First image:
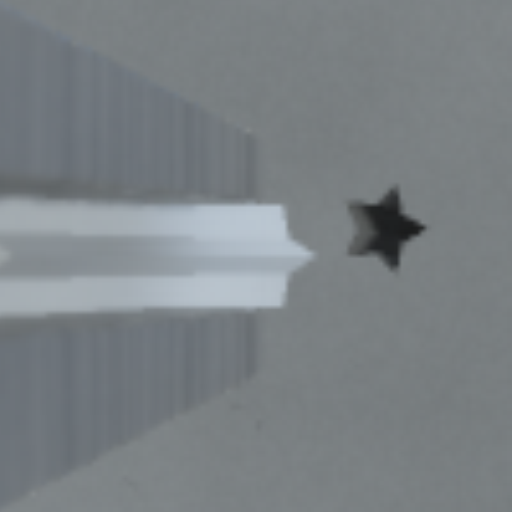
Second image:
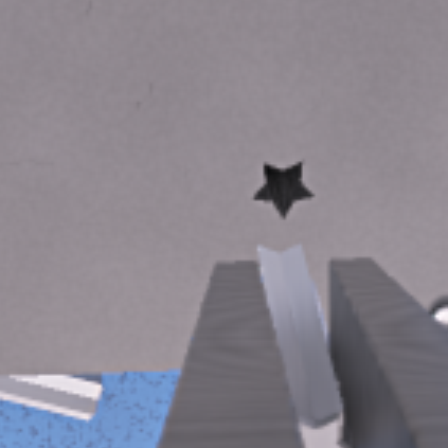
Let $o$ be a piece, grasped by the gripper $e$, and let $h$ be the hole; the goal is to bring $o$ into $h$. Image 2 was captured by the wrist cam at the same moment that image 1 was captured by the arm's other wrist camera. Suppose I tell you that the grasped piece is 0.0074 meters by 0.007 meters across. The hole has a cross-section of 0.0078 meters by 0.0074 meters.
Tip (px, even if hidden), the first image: (268, 255)
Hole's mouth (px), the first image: (382, 228)
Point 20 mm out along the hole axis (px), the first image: (321, 220)
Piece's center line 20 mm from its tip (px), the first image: (160, 255)
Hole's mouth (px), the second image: (283, 187)
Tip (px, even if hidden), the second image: (279, 271)
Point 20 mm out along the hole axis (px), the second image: (298, 245)
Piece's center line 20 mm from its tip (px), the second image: (292, 332)
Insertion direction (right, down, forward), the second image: [-0.02, -0.26, 0.97]
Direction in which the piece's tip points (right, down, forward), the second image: [0.00, -0.19, 0.98]
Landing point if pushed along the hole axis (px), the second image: (258, 179)
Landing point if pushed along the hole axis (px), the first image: (369, 263)
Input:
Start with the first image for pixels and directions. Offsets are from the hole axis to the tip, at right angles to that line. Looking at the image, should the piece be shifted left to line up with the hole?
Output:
No
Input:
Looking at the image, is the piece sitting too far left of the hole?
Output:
Yes
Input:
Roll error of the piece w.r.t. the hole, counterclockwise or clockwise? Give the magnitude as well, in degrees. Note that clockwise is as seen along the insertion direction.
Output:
Clockwise, 0.2°
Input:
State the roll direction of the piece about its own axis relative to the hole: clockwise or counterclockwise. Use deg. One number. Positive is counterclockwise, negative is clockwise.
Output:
-0.2
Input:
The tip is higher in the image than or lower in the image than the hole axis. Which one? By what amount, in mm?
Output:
Lower, 2.9 mm
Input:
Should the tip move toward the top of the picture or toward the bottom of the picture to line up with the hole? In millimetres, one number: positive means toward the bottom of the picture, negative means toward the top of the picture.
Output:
-2.9
